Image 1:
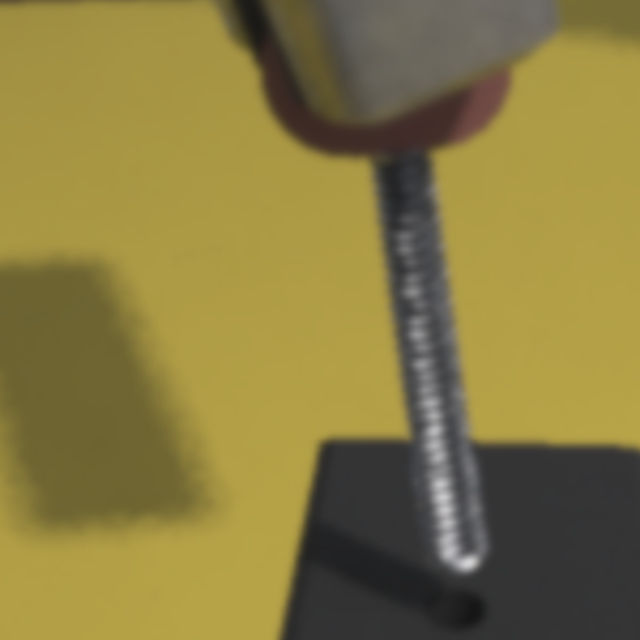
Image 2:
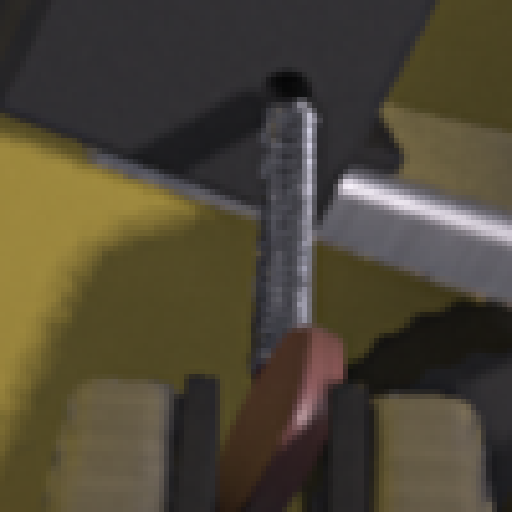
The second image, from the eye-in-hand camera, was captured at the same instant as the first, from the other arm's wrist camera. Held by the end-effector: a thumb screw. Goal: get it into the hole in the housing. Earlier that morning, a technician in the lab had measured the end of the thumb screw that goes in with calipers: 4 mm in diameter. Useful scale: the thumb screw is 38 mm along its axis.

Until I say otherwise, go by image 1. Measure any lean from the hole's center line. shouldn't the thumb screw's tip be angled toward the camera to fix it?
no
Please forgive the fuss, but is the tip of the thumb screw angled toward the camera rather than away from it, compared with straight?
Yes
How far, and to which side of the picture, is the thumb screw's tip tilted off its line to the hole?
8° to the right
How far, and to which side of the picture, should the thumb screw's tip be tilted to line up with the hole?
8° to the left
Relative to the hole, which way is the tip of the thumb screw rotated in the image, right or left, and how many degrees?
Right, 8 degrees
